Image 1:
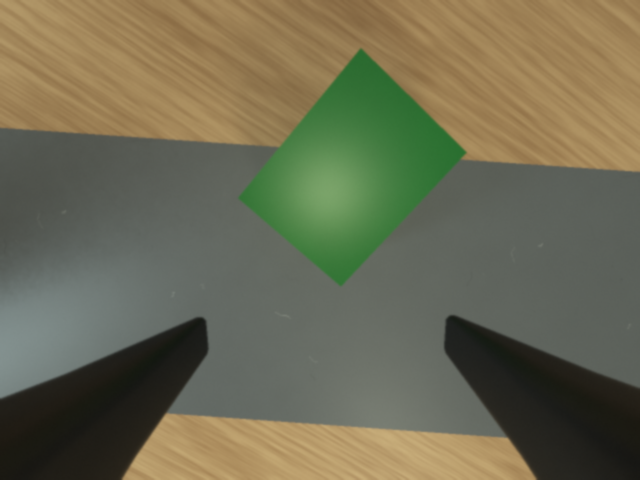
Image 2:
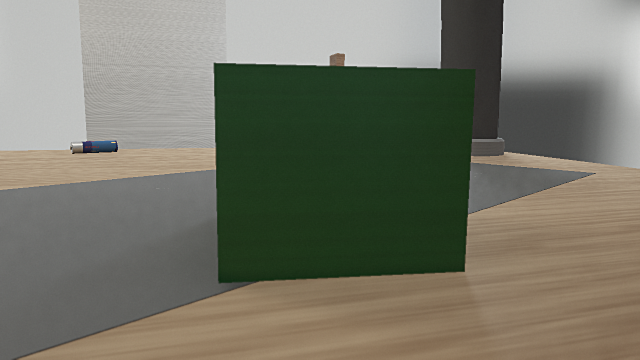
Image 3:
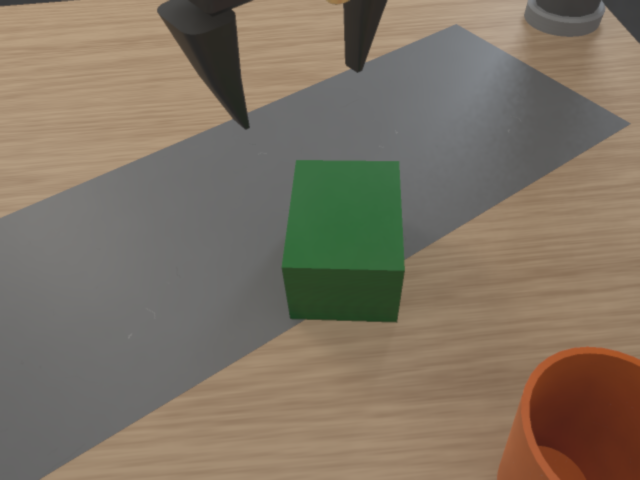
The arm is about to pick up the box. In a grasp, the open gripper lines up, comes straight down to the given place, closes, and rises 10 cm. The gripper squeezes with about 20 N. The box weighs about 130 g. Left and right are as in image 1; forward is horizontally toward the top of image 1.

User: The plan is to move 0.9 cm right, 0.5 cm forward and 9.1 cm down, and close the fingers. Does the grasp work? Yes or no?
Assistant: No
